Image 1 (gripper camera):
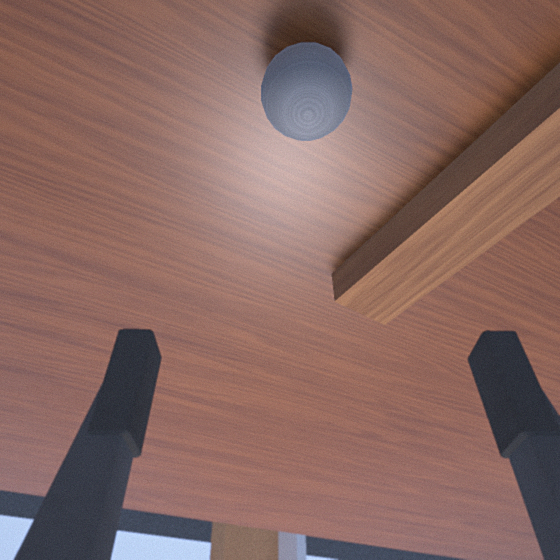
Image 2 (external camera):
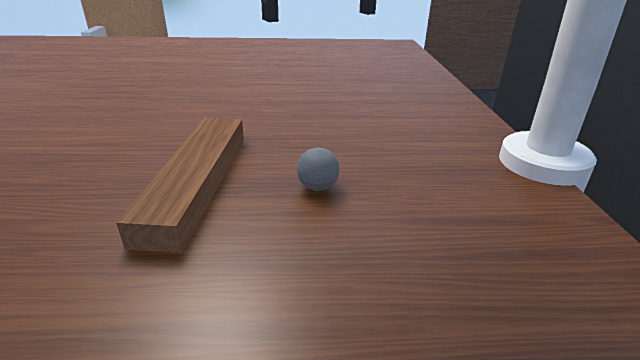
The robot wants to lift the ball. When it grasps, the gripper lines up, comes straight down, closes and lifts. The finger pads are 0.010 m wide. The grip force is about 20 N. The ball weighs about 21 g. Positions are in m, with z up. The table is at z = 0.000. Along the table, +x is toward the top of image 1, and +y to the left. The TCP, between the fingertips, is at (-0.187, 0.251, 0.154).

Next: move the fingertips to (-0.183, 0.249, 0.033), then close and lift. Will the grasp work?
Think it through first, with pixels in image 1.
Open fingertips: (214, 104) and (397, 106)
Their height above the table: 0.033 m
Way in: clear.
The fingers overlap it by 0.007 m from their tips.
They meet a corner or a slope.
That's too steep for friction to hold.
Answer: No.
